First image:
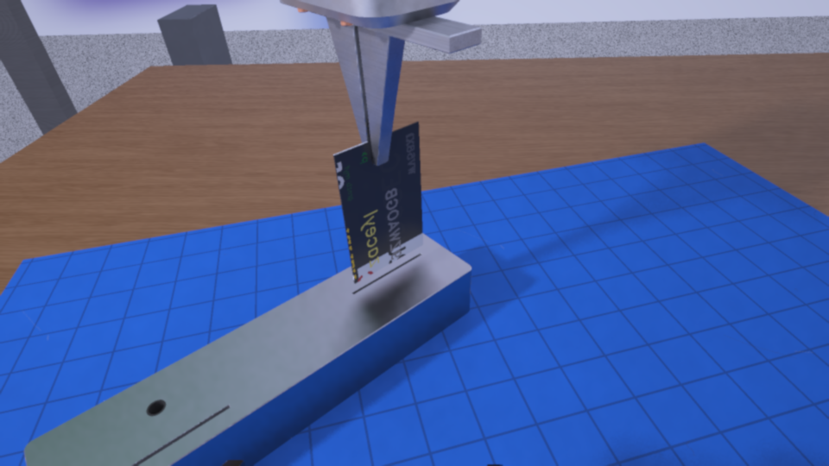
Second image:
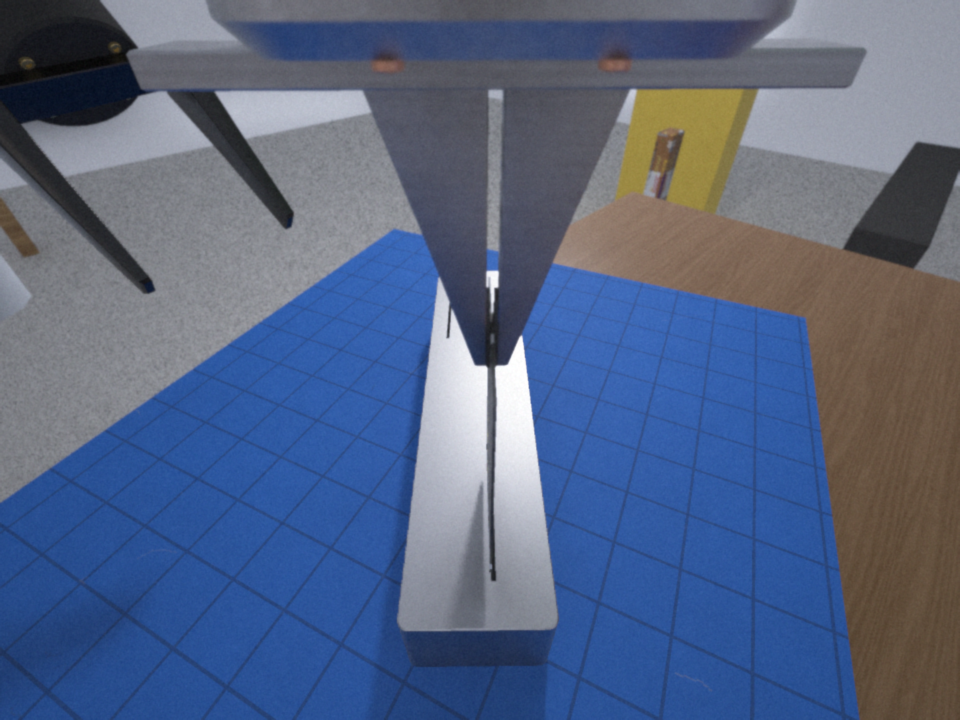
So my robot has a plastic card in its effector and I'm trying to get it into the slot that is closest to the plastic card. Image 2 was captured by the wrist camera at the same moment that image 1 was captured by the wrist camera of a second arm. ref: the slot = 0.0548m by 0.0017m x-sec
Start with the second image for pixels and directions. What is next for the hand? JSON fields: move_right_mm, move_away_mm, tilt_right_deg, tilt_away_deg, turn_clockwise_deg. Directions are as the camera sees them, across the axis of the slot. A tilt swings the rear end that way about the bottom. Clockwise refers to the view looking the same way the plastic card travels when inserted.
{"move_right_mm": 1.2, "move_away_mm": 1.1, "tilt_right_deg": 0, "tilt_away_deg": 0, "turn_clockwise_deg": 0}
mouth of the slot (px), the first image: [388, 272]
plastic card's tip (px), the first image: [390, 263]
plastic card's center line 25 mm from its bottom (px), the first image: [387, 231]
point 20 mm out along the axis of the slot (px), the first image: [386, 248]
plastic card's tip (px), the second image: [488, 503]
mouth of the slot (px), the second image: [491, 511]
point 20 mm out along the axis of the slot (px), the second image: [492, 483]
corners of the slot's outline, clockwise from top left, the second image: [487, 458], [491, 458], [496, 579], [491, 579]
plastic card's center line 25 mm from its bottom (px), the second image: [489, 464]
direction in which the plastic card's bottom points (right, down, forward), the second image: [0.00, 0.76, 0.65]
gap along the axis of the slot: 8 mm
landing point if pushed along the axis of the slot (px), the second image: [488, 514]
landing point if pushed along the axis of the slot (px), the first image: [391, 272]

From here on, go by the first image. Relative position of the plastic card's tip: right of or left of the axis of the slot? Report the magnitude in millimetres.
2 mm right

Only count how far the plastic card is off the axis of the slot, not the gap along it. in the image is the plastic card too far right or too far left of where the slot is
too far right
